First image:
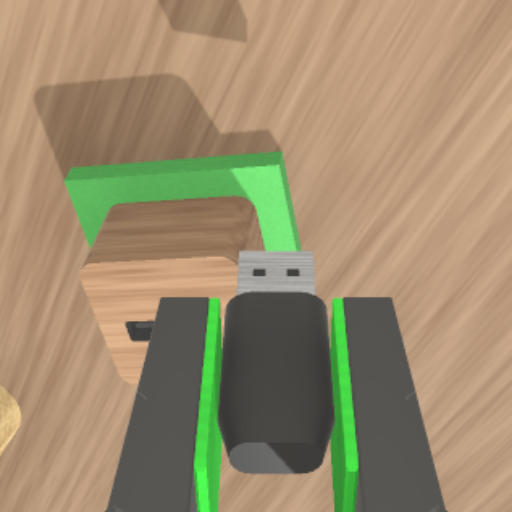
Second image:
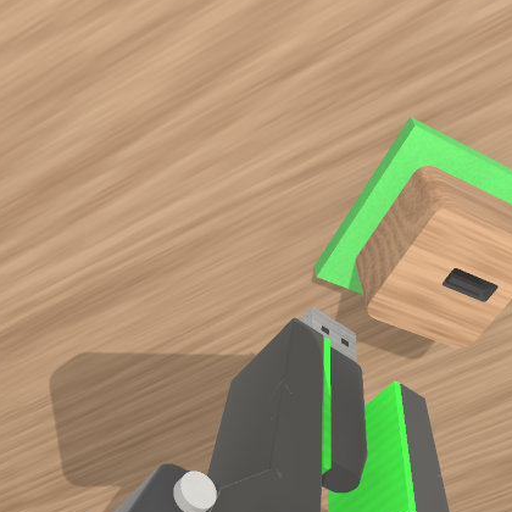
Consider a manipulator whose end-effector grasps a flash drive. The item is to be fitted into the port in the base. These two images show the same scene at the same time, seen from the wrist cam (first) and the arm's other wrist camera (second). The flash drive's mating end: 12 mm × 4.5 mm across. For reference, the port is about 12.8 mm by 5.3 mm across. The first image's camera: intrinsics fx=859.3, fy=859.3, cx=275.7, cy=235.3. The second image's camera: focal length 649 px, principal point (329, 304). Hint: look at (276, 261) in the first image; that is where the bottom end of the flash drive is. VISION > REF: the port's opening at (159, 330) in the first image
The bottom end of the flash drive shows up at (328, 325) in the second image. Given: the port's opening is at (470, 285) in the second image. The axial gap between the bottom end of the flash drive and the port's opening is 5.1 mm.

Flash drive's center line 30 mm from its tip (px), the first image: (276, 399)
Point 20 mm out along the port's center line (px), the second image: (499, 346)
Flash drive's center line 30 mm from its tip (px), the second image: (328, 429)
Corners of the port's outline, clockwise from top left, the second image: (454, 267), (499, 286), (485, 302), (440, 284)
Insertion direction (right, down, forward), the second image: [-0.12, -0.63, 0.77]
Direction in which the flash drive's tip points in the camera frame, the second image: [0.00, -0.60, 0.80]
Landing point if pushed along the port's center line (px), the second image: (325, 310)
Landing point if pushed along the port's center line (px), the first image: (280, 241)

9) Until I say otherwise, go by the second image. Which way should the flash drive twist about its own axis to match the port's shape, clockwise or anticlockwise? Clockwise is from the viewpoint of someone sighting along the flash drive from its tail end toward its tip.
Anticlockwise

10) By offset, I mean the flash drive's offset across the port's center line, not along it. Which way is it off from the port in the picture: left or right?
Left

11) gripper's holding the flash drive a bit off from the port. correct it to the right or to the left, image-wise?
to the right

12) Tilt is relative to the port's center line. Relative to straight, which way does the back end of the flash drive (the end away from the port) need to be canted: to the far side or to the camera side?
Far side

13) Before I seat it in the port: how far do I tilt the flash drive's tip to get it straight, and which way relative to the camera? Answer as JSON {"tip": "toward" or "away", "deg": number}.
{"tip": "toward", "deg": 5}

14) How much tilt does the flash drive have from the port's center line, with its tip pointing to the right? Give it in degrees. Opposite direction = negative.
6

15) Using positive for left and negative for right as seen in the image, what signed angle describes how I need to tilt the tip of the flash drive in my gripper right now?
6°

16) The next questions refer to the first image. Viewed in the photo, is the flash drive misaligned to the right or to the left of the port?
Right

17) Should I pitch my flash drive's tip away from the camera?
No.

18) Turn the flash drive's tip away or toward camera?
toward
